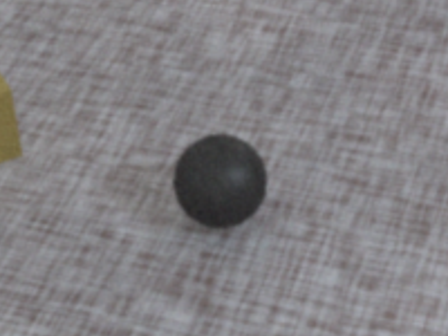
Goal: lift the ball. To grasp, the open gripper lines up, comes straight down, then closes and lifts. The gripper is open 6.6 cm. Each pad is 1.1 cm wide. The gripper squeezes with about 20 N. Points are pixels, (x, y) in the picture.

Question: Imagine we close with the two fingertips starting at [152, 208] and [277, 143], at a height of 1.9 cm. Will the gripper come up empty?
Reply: No
